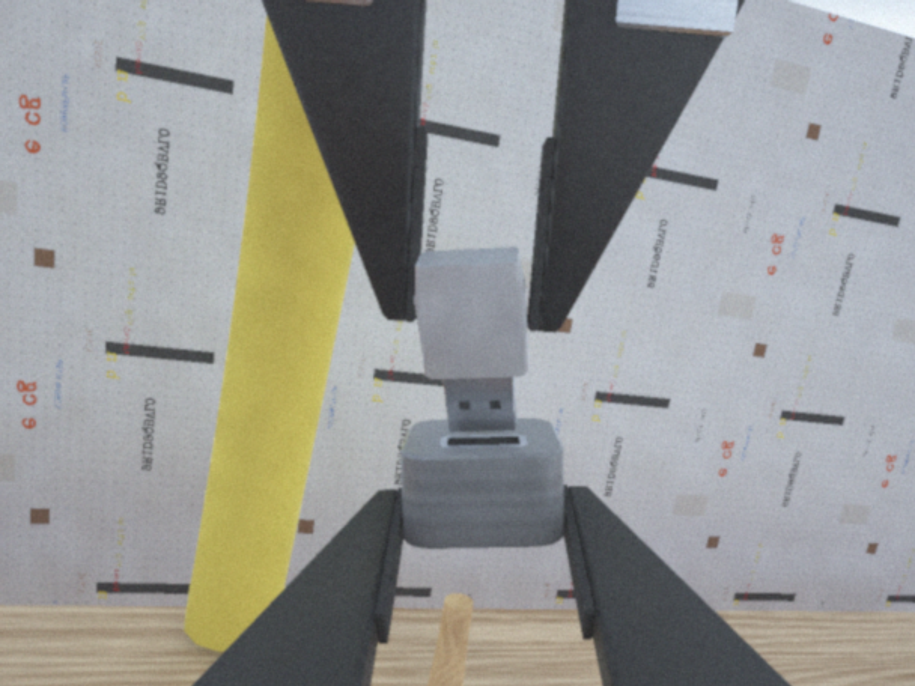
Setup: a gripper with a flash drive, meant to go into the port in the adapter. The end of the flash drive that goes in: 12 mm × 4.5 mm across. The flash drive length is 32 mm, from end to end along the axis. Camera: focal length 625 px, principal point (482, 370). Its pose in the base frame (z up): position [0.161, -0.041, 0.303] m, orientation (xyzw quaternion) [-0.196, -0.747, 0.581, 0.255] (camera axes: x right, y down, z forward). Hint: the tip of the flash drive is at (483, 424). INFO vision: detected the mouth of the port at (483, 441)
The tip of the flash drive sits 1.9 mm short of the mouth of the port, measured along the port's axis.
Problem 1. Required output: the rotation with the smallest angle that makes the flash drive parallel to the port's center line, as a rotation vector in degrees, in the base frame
[14, -14, -3]

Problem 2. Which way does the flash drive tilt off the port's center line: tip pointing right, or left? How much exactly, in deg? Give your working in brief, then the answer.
Tip at (483, 424)
30 mm back along its center line: (468, 266)
If it were straight, that would be at (480, 255)
The difference has a component of 11.2 px left
At about 6.11 px/mm, that's 11.2 / 6.11 = 1.8 mm
Its rear end leans asin(1.8 / 30) = 3° that way, so its tip points right
So: 3 deg right

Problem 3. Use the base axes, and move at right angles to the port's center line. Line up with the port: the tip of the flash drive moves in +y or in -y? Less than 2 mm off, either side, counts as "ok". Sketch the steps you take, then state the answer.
Move right ≈ 0.0 mm, along [-0.79, 0.58, 0.17]
Move away from the camera ≈ -3.9 mm, along [-0.60, -0.80, -0.02]
y: 0.0 × 0.58 + -3.9 × -0.8 = 3.1 mm
So: +y

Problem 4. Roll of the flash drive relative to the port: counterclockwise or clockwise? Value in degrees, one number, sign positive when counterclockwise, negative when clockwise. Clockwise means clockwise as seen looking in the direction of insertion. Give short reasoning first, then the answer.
Across its tip, its midline runs from (450, 425) to (516, 424)
Matched to the port, that would run from (449, 427) to (516, 422)
So it's rolled about 5° clockwise
So: -5

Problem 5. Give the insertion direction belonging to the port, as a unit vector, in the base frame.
[-0.12, 0.12, -0.99]

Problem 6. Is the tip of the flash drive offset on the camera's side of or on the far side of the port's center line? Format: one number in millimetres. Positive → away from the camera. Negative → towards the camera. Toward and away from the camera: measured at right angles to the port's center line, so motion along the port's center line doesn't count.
+3.9

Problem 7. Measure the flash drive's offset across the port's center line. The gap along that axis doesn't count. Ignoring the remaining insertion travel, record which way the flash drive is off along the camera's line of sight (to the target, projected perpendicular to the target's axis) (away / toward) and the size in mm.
Away, 3.9 mm

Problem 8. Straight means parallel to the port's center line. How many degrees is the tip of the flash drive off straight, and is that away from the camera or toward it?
20°, away from the camera
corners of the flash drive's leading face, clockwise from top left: (451, 418), (516, 417), (516, 431), (448, 433)
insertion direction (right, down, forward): [0.02, 0.98, 0.18]
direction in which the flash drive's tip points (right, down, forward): [0.08, 0.86, 0.50]
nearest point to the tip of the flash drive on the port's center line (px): (483, 430)
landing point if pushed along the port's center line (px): (483, 434)
